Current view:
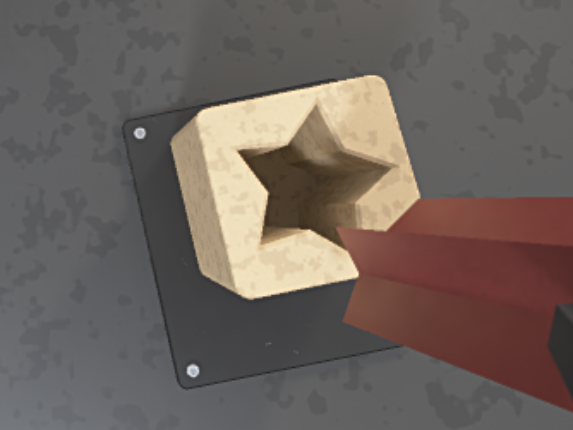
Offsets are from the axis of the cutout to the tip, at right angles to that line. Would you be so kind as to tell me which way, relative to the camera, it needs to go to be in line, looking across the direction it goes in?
Toward the camera
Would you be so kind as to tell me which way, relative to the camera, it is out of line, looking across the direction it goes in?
Away from the camera
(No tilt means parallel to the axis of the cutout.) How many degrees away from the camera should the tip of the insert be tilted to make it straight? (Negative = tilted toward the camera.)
4°
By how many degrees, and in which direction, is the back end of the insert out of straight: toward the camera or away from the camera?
4°, away from the camera
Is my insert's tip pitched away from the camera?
No.
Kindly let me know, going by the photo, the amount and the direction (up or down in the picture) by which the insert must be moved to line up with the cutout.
Up, 19.8 mm
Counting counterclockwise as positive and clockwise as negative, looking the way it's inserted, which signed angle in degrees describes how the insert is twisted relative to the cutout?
-11°
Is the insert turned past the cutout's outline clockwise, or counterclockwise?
clockwise
